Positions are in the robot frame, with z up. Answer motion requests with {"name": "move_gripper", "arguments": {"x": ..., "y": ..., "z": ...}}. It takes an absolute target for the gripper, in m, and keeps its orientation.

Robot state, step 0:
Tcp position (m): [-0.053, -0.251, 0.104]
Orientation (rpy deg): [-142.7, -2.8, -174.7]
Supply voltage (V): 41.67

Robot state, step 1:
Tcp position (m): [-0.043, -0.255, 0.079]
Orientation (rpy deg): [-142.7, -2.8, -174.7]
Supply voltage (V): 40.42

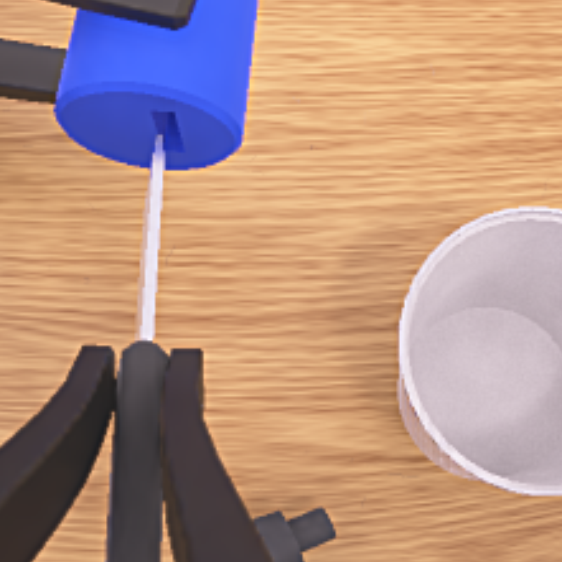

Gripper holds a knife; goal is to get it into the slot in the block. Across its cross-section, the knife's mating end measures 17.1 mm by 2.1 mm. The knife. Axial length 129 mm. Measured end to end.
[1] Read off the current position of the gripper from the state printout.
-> [-0.043, -0.255, 0.079]

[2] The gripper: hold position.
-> {"name": "move_gripper", "arguments": {"x": -0.043, "y": -0.255, "z": 0.079}}

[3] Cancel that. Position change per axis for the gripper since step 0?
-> [0.010, -0.004, -0.025]
